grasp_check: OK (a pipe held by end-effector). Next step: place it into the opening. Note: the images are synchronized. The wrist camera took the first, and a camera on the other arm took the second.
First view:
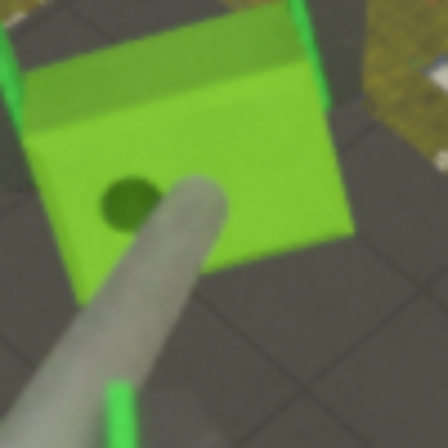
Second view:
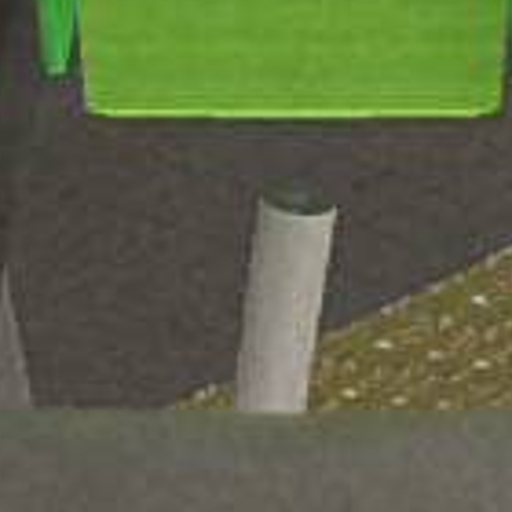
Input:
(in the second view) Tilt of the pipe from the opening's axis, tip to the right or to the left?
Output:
right
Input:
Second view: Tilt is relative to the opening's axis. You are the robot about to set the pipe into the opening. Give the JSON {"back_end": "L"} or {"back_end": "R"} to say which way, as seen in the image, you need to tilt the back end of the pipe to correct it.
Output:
{"back_end": "R"}
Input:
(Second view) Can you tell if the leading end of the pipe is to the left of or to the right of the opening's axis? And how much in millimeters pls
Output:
7.2 mm right
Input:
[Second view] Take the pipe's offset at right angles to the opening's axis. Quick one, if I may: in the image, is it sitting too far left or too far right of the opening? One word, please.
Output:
right
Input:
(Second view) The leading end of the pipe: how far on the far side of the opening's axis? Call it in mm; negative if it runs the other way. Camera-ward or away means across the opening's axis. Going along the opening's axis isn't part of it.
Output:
-4.0
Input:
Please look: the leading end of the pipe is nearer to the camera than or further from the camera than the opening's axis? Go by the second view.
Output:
nearer
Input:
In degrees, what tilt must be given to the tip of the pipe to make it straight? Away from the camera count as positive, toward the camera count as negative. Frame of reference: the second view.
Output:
-15°
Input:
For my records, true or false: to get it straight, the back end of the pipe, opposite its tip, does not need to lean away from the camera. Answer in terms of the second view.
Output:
False
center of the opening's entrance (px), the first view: (132, 208)
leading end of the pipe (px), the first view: (196, 207)
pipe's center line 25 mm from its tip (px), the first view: (161, 264)
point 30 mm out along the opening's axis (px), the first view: (145, 340)
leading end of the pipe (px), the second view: (298, 199)
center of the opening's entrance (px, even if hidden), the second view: (211, 56)
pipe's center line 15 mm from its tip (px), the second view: (276, 349)
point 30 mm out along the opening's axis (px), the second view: (221, 318)
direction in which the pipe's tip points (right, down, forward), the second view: [0.13, -0.97, -0.20]
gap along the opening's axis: 12.4 mm
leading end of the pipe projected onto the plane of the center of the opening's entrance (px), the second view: (299, 80)
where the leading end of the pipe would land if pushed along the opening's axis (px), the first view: (188, 159)
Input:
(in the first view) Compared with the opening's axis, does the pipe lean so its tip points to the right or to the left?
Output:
right
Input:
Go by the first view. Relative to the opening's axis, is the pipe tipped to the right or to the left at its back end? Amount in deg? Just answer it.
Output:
10° left
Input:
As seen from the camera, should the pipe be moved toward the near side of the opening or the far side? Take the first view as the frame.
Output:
far
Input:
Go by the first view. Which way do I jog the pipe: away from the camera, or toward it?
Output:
away
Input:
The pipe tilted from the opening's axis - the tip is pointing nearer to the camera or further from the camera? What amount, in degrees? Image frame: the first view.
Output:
14° further
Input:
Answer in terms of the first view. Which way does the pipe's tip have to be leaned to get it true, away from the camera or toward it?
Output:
Toward
